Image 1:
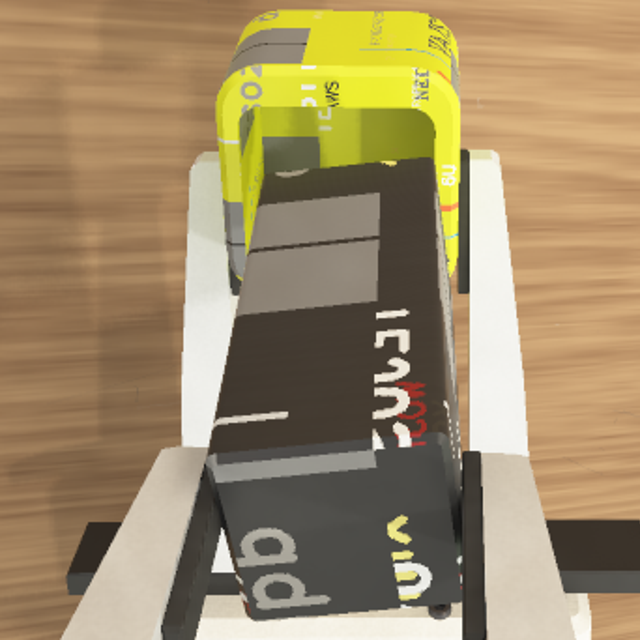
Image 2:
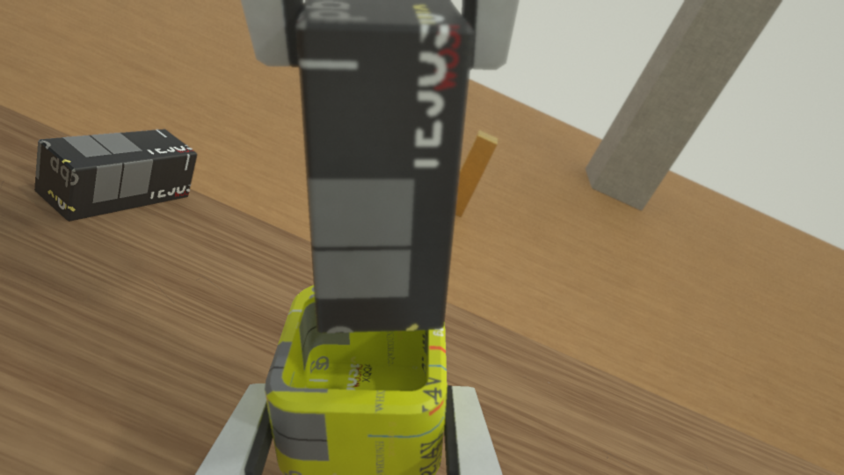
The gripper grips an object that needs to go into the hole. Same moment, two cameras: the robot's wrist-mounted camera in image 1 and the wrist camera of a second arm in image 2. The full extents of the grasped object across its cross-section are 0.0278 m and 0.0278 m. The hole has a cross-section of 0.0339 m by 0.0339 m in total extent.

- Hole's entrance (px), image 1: (338,194)
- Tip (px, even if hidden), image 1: (359,234)
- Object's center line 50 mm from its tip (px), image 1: (347,450)
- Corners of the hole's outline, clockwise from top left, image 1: (235,105), (435,108), (433,275), (247,273)
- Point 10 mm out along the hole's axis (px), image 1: (333,223)
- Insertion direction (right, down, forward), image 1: [0.01, -0.45, 0.89]
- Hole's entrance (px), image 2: (361,338)
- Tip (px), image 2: (378,293)
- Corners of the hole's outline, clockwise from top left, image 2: (306,294), (429,298), (428,392), (277,387)
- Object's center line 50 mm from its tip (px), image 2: (381,86)
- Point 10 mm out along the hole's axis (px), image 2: (360,307)
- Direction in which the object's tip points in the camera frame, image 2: [-0.05, 0.83, 0.55]
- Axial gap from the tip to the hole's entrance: 14.0 mm
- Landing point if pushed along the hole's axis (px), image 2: (379,338)
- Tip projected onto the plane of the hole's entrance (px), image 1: (364,192)
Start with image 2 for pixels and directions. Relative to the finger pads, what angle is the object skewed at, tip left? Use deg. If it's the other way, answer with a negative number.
2
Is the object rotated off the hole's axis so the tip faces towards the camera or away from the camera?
Away
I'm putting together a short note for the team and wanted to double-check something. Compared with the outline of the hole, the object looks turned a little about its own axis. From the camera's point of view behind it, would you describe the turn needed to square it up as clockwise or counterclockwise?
Clockwise
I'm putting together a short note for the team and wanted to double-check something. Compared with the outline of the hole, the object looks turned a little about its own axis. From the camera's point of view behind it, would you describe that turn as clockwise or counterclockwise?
Counterclockwise
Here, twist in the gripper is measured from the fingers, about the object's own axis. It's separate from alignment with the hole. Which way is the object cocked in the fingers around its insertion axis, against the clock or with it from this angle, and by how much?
Against the clock, 7°
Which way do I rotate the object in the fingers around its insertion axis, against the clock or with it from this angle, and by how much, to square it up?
With the clock, 7°
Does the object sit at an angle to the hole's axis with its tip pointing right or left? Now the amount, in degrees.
Left, 1 degree
